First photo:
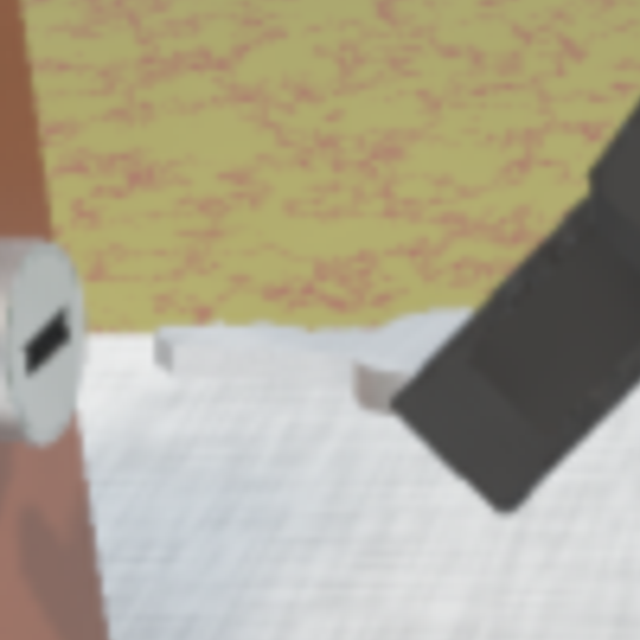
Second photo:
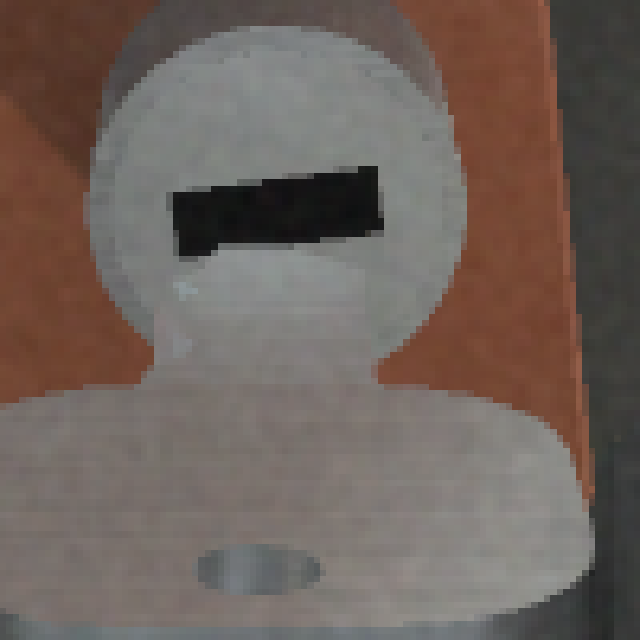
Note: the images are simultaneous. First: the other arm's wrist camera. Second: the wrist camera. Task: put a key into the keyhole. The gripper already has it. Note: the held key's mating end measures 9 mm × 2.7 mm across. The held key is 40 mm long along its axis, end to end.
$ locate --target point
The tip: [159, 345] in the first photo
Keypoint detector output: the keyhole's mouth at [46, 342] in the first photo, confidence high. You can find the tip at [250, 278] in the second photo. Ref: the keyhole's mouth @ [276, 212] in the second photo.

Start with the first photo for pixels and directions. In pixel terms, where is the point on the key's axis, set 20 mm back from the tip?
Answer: [387, 358]
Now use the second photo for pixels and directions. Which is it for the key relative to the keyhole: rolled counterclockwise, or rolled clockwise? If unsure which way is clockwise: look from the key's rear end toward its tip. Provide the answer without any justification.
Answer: Clockwise
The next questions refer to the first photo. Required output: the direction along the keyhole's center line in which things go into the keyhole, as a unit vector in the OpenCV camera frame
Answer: [-0.89, 0.01, 0.46]
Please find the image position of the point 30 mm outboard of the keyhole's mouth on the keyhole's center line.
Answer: [384, 353]
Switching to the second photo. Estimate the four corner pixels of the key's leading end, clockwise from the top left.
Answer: [218, 246], [282, 246], [282, 309], [218, 309]
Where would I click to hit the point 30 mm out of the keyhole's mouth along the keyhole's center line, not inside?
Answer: [285, 465]
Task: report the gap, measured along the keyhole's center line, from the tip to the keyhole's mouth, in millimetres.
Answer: 9.8 mm
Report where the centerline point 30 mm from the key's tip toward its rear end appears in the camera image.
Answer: [255, 553]
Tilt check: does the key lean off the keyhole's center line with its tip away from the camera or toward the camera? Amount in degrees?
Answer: Away, 1°
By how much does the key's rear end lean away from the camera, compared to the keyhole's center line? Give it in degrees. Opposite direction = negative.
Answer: -1
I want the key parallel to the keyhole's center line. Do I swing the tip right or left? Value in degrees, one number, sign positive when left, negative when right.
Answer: 0
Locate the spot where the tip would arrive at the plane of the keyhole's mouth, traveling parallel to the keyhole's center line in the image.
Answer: [250, 207]
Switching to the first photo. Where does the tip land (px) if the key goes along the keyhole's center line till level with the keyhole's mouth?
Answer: [52, 342]
